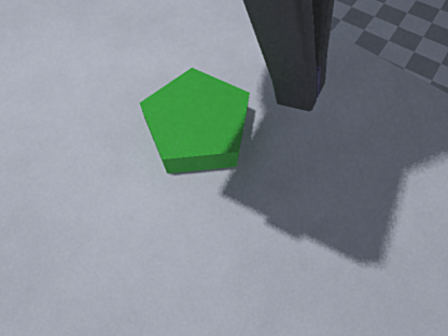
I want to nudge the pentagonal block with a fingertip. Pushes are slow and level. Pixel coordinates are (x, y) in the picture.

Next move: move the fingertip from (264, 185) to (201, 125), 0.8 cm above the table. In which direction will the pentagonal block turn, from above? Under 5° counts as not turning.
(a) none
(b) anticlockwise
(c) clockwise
a
